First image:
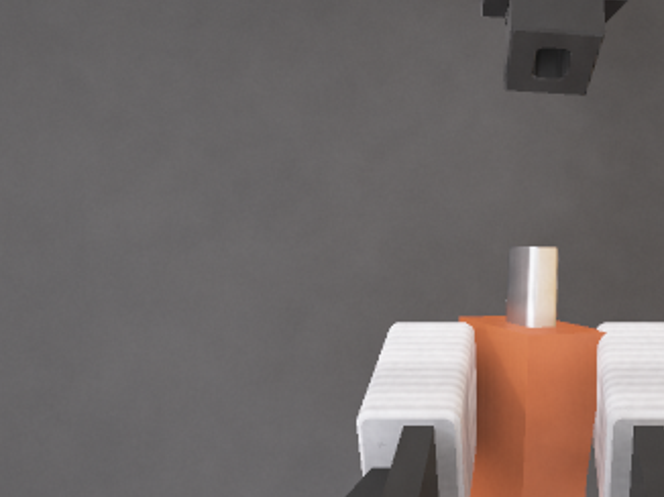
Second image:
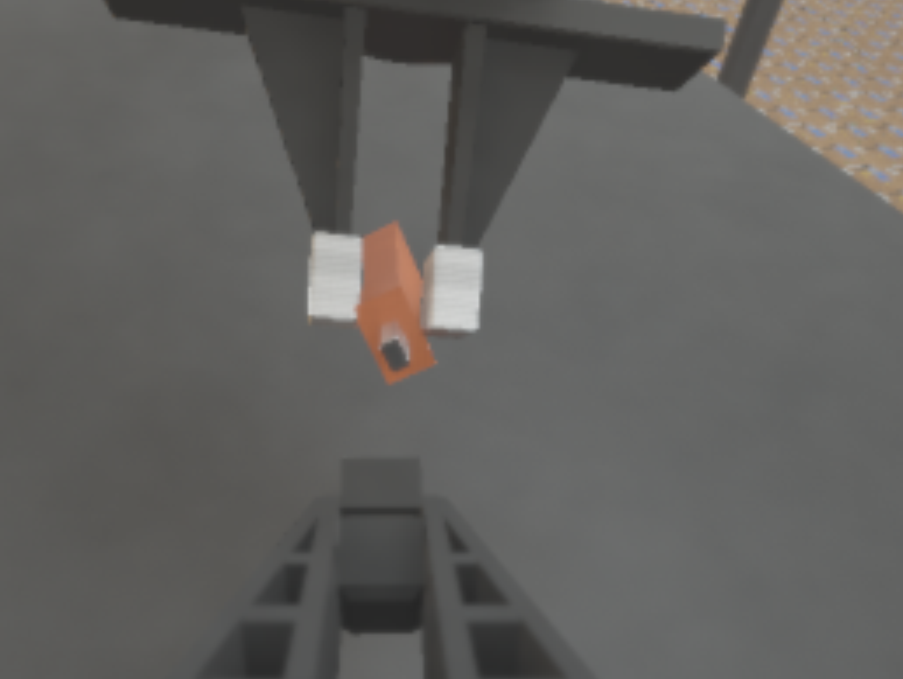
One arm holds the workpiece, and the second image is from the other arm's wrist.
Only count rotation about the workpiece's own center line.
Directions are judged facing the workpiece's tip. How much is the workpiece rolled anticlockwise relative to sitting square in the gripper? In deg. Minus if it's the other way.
31
